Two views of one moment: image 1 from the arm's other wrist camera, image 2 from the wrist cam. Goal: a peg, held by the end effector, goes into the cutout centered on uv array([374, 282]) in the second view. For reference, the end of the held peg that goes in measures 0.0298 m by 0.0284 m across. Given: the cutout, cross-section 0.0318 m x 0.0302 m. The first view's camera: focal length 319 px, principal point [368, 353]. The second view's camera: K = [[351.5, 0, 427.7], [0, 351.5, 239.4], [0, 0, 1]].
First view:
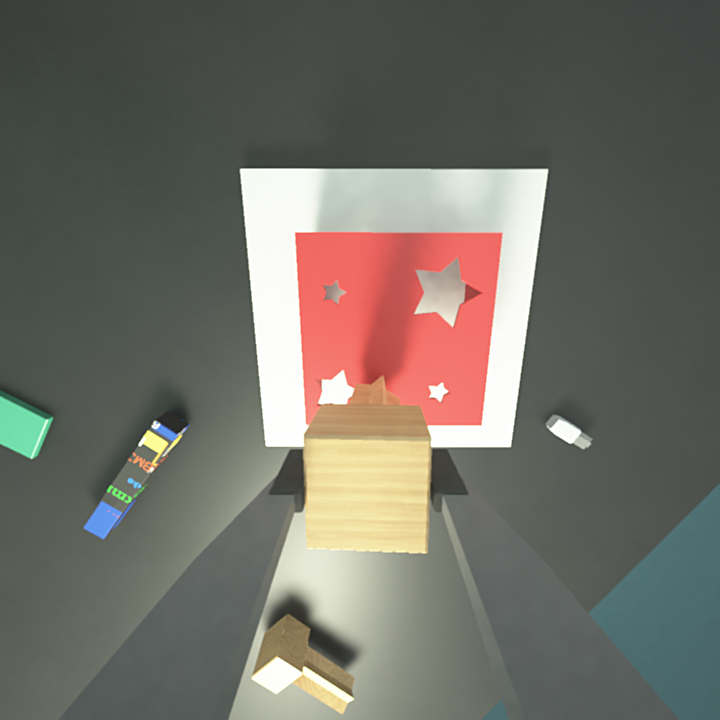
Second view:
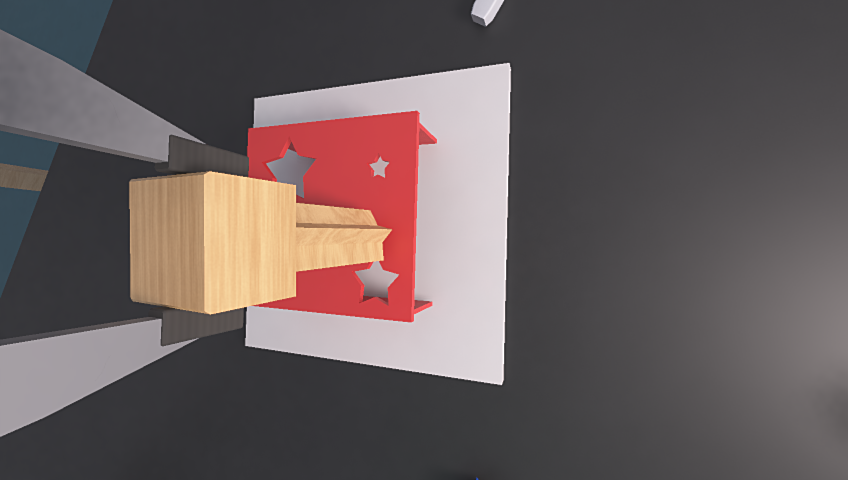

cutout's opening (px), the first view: [335, 392]
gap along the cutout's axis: 6.0 mm
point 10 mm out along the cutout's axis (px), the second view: [366, 283]
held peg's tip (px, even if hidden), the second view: [371, 237]

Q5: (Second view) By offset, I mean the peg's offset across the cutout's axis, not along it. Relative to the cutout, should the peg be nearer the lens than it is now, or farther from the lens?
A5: Farther

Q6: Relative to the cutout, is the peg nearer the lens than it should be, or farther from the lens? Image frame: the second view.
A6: Nearer

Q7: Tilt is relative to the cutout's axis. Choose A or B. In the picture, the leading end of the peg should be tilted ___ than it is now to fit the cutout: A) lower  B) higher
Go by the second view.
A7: A

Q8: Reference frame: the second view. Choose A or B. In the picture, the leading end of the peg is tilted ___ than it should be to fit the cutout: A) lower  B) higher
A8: B
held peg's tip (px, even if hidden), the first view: [375, 396]
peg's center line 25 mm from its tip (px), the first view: [374, 409]
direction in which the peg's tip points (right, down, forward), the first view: [0.05, -0.16, 0.99]
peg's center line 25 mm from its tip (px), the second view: [343, 238]
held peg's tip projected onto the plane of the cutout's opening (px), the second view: [376, 237]

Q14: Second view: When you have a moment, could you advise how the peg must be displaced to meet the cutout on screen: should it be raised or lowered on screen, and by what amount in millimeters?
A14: Lowered, 26.1 mm

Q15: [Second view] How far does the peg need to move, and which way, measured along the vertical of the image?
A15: 26.1 mm toward the bottom

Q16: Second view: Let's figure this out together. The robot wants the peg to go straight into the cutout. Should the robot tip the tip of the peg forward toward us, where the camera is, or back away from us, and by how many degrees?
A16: Back away from us, 6 degrees.

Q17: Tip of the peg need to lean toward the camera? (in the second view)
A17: No
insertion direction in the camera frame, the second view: [0.33, 0.03, 0.95]
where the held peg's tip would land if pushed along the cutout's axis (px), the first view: [375, 393]

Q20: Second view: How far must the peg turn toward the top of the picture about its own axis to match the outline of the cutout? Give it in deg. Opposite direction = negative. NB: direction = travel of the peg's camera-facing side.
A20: 0
